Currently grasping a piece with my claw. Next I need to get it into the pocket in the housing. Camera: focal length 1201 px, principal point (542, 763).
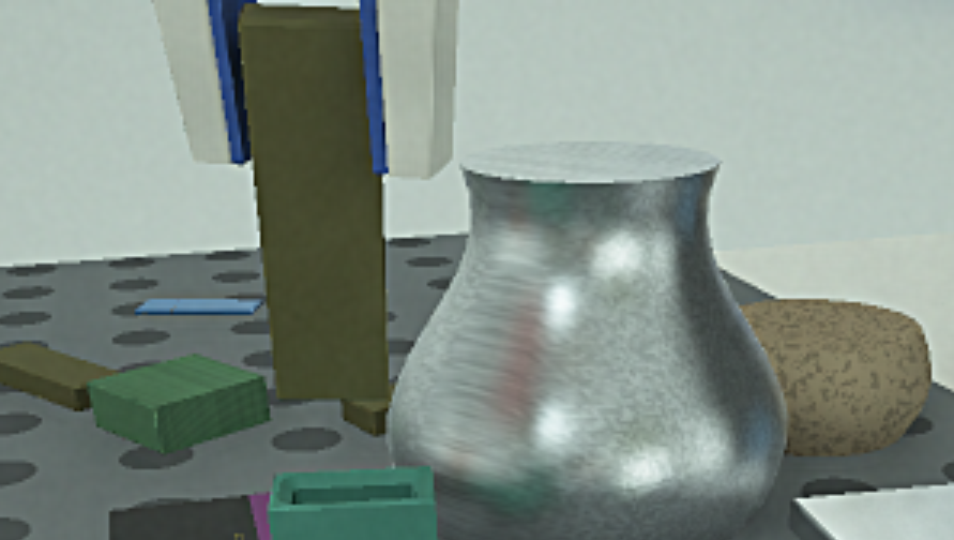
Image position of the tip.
(333, 390)
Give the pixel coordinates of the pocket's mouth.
(352, 486)
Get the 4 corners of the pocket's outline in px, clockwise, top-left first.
(292, 478), (413, 473), (415, 493), (288, 500)
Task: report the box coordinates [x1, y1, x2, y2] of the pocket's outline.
[288, 473, 415, 500]
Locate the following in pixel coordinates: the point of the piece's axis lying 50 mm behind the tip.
(310, 45)
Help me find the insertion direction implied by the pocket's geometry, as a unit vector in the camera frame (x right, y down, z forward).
[0.01, 0.82, 0.57]
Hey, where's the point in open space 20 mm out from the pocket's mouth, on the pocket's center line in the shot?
(339, 355)
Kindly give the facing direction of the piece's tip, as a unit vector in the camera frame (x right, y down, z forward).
[-0.06, 0.69, 0.72]
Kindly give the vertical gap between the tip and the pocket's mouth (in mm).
9.7 mm
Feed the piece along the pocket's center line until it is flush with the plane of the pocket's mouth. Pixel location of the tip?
(340, 448)
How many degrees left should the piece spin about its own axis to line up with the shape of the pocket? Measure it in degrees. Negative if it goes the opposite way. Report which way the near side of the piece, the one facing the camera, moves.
0.5
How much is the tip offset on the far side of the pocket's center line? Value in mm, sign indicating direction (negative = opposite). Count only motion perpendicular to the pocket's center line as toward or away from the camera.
17.1
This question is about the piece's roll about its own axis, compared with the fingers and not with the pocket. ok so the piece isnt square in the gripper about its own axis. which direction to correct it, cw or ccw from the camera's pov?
cw
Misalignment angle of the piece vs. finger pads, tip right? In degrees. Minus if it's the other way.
-4.7
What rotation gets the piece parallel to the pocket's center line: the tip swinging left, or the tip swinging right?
Right
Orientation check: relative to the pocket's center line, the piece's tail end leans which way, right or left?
Right
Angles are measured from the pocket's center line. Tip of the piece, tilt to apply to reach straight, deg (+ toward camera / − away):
12.2°
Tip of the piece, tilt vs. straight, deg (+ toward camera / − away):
-12.2°
